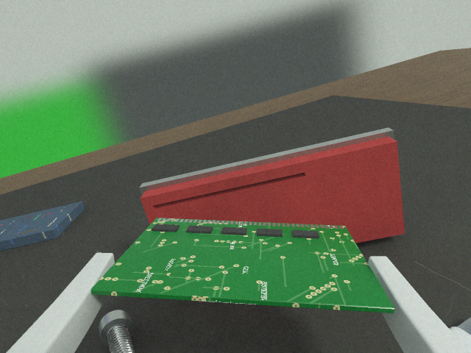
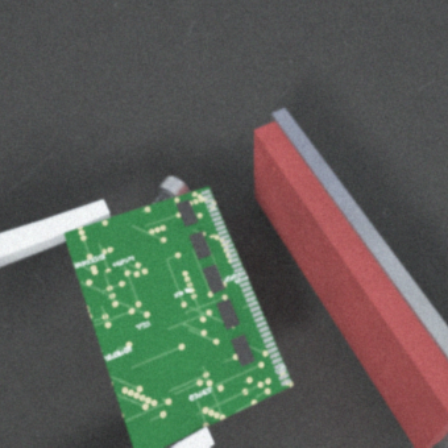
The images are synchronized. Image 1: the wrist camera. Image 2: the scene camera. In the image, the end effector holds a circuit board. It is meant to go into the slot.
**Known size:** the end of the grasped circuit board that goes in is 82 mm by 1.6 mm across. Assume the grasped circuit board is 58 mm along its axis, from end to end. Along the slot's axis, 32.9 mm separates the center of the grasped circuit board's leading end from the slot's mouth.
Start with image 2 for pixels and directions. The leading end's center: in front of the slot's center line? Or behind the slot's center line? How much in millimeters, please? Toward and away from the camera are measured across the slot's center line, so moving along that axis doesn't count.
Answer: 0.7 mm in front
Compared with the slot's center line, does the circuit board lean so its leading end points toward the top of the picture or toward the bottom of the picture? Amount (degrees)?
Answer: 5 degrees down
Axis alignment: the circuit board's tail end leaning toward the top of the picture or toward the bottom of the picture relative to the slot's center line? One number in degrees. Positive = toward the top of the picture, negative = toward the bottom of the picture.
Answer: 5
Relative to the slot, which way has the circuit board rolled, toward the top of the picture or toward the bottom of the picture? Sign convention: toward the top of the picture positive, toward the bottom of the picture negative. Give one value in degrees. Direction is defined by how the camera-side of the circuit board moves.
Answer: -14
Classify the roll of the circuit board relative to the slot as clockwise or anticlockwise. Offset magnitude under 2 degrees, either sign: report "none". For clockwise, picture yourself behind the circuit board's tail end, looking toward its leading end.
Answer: clockwise
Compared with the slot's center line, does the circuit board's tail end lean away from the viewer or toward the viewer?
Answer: toward
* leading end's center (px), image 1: (248, 223)
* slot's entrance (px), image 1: (227, 191)
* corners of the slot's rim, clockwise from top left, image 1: (155, 205), (301, 173), (302, 176), (156, 208)
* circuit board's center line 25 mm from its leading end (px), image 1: (244, 248)
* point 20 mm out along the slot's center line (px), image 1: (225, 207)
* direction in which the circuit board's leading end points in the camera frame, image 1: [0.09, -0.23, 0.97]
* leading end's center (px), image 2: (248, 280)
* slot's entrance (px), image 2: (309, 219)
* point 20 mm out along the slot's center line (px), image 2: (265, 241)
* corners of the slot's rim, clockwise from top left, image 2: (261, 149), (364, 300), (364, 302), (261, 151)
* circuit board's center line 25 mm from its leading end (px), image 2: (187, 304)
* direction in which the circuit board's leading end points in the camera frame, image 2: [0.88, -0.26, 0.40]
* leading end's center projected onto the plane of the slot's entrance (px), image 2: (321, 243)
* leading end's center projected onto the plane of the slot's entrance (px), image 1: (247, 193)
